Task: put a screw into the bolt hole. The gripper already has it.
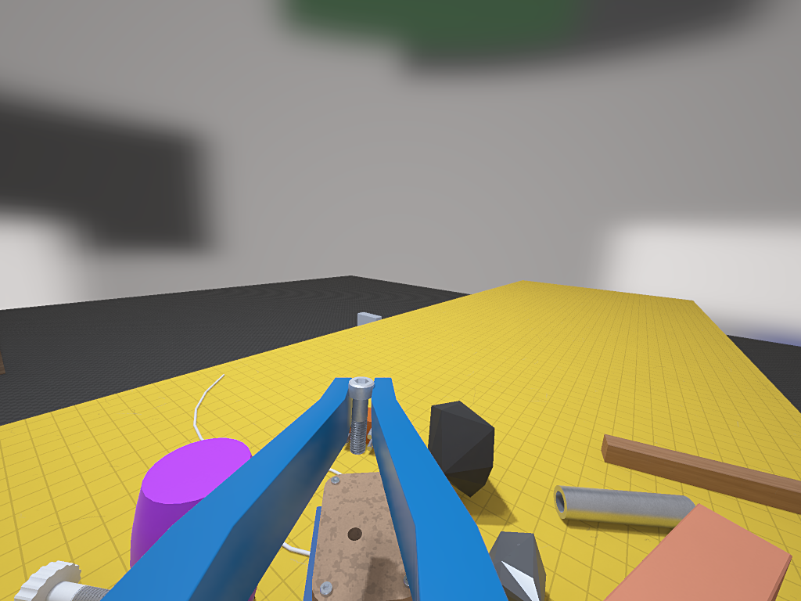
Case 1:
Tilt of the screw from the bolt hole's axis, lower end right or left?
left
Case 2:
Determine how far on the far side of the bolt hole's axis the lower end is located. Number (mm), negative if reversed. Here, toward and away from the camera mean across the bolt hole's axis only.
-8.3
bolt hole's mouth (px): [354, 534]
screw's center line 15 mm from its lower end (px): [359, 413]
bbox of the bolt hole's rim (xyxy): [347, 527, 362, 540]
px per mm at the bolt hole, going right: 2.3
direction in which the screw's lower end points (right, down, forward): [-0.07, 0.98, 0.17]
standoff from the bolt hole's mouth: 47.8 mm
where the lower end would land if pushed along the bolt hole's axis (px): [355, 552]
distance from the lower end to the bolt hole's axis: 8.3 mm
